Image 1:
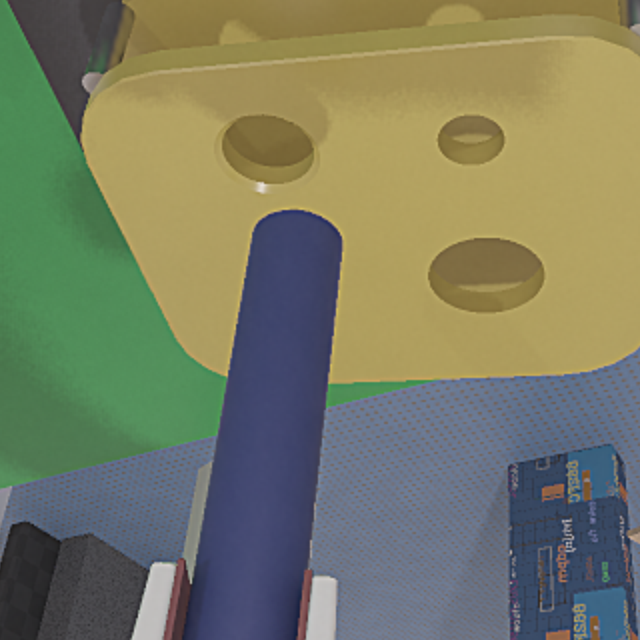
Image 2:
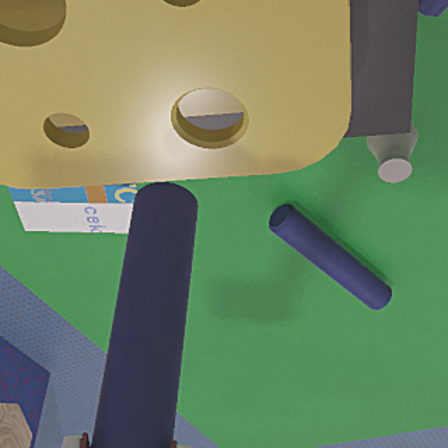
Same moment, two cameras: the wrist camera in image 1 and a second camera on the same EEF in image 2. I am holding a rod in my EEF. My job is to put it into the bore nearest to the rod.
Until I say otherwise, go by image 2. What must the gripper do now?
Shift the rod 7.0 mm to the right and 5.1 mm toward the viewer. Then slide it straight in.
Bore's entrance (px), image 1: (267, 155)
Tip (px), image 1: (298, 233)
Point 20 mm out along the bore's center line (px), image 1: (251, 247)
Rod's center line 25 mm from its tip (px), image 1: (279, 370)
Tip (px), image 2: (167, 199)
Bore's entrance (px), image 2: (209, 119)
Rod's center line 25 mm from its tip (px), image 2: (153, 295)
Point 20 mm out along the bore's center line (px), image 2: (202, 185)
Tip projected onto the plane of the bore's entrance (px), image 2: (176, 132)
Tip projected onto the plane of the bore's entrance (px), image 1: (312, 138)
